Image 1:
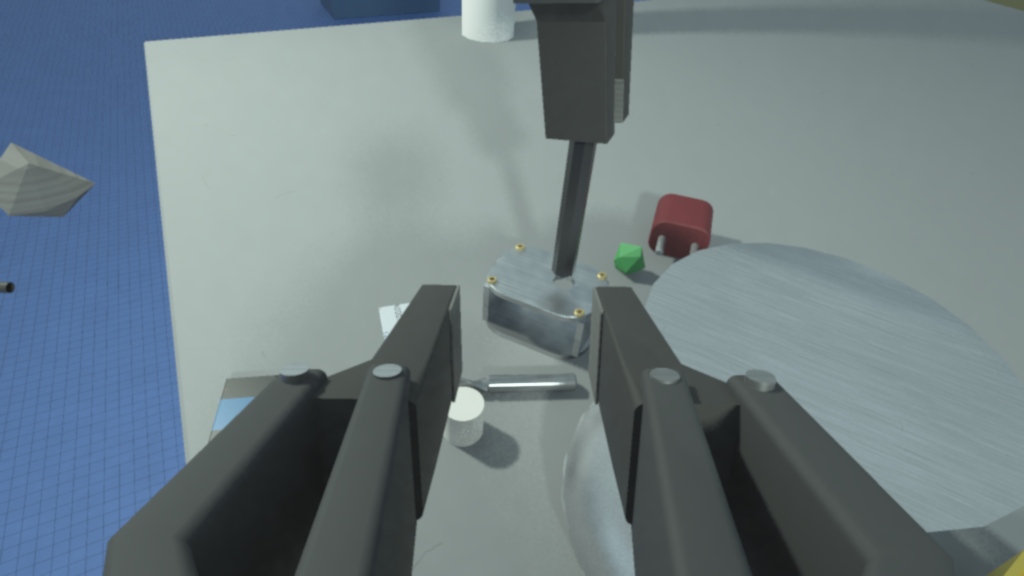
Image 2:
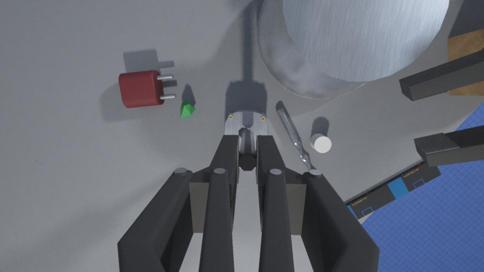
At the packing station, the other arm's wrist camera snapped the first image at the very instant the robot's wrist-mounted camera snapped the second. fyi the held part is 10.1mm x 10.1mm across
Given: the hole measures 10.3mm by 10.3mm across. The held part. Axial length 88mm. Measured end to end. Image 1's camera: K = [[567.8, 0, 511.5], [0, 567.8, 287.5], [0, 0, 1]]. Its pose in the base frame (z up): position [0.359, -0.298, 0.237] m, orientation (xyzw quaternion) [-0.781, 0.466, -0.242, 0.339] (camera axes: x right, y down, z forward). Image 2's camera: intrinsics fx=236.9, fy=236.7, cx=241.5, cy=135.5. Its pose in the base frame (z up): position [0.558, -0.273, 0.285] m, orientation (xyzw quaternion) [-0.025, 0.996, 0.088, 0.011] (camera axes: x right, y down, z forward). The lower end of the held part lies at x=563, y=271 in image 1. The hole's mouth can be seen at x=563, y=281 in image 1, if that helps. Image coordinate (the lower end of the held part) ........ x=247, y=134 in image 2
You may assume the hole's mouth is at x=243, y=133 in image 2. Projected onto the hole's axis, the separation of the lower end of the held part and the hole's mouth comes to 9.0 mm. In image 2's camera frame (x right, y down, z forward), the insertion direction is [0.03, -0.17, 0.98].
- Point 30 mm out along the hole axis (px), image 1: x=572, y=230
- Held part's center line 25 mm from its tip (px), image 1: x=569, y=227
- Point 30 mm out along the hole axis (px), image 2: x=243, y=138
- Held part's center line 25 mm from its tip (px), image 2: x=247, y=140
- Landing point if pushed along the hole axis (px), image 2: x=247, y=133
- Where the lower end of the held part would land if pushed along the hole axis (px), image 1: x=560, y=286

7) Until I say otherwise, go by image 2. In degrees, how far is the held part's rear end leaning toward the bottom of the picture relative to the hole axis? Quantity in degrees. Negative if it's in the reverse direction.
0

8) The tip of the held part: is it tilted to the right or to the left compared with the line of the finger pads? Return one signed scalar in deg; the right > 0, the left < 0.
0

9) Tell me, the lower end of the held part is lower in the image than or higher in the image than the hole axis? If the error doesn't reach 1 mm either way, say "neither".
neither

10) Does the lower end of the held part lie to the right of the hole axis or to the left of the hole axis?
Right

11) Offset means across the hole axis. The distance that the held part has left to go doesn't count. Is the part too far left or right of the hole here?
right

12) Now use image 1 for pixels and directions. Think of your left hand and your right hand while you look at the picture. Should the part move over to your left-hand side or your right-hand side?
It should move over to the right-hand side.

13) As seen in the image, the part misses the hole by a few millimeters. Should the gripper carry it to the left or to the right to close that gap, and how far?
To the right, 1 mm

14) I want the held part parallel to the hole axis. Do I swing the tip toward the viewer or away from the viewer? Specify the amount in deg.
0°

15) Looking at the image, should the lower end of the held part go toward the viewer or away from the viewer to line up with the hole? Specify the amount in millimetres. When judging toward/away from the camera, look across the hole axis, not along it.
Away, 4 mm

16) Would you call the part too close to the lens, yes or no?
Yes
